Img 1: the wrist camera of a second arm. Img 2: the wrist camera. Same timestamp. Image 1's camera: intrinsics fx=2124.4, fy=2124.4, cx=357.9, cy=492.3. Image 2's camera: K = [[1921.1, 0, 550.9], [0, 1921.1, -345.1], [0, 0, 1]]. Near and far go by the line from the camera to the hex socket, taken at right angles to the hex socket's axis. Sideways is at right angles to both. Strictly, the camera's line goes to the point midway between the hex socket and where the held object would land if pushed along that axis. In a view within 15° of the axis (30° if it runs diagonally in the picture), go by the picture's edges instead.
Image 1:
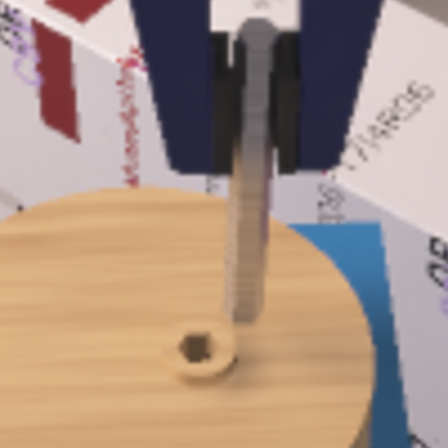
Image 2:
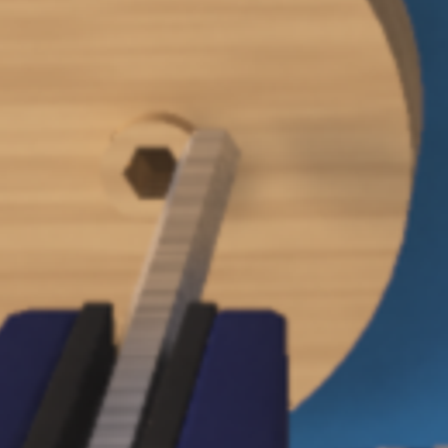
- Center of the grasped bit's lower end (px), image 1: (242, 312)
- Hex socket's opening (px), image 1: (198, 347)
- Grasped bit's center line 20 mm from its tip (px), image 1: (249, 191)
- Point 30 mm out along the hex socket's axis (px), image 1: (192, 142)
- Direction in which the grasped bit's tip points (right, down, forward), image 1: [-0.08, 0.52, 0.85]
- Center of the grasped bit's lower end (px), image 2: (212, 151)
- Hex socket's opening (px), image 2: (153, 173)
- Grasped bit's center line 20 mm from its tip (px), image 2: (166, 300)
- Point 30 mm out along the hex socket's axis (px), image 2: (45, 376)
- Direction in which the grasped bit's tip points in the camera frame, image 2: [-0.03, -0.21, 0.98]
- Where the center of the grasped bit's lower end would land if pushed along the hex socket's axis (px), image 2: (217, 138)
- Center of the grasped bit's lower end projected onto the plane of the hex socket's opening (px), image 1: (242, 327)
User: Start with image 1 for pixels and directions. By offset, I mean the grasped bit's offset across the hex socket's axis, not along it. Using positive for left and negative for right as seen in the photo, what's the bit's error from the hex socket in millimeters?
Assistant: -4.7 mm
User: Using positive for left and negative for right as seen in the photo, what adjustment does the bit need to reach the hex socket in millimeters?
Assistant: +4.7 mm
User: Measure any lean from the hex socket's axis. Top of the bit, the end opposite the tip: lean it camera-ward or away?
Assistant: Away
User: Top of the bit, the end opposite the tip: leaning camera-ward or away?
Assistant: Camera-ward
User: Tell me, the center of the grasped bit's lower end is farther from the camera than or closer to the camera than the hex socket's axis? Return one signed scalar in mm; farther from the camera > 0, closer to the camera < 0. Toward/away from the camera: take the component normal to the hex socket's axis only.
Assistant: 2.7
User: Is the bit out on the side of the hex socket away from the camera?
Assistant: Yes
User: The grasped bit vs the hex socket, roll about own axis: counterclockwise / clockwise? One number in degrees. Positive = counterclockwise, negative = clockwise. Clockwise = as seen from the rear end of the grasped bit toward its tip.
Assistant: -1
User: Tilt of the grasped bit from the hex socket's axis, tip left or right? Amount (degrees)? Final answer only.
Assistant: 2° left
